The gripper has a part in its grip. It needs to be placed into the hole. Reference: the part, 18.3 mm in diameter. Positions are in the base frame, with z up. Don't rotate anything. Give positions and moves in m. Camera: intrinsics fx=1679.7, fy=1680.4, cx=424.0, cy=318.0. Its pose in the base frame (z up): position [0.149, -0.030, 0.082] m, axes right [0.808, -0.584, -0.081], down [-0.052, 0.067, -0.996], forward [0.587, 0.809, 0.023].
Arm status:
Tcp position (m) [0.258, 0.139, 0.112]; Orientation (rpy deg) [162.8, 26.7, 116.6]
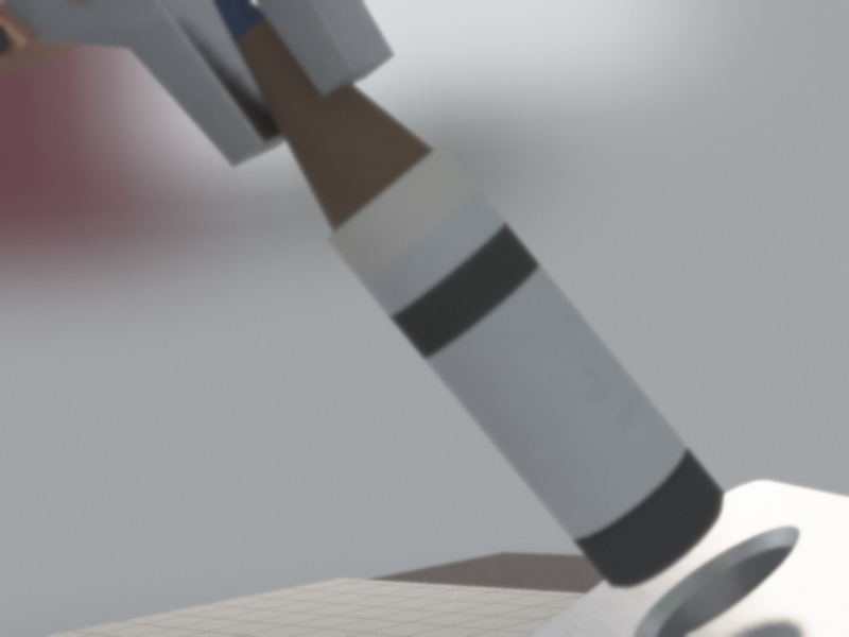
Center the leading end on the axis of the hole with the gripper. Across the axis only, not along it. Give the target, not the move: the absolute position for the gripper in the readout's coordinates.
[0.262, 0.141, 0.113]
